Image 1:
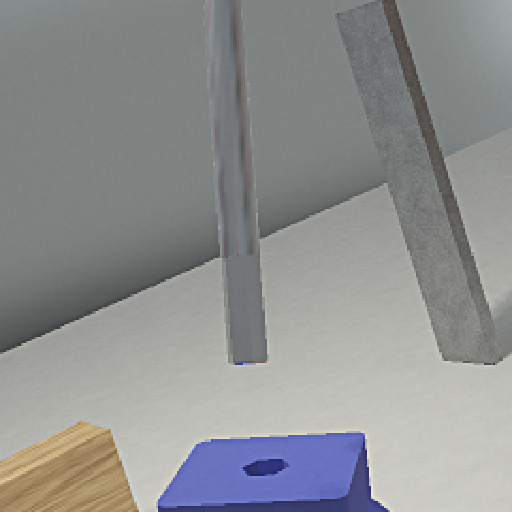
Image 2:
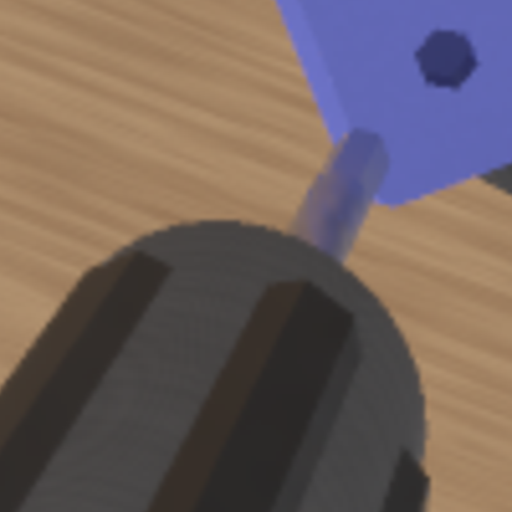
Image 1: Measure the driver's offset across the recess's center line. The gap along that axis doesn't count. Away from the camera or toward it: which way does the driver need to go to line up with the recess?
toward

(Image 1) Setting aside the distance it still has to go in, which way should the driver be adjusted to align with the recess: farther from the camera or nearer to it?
Nearer

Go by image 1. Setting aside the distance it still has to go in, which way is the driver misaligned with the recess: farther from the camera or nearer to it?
Farther

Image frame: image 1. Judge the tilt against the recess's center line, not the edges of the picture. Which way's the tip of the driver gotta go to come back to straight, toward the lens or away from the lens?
Away

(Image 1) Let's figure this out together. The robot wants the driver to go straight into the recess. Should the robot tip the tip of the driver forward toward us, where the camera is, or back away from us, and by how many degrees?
Back away from us, 15 degrees.

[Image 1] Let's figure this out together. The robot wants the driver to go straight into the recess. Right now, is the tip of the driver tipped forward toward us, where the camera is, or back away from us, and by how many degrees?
Forward toward us, 15 degrees.

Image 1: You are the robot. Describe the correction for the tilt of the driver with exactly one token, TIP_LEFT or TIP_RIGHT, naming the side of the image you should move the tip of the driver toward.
TIP_RIGHT

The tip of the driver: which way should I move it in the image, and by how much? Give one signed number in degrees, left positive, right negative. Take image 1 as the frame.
-3°
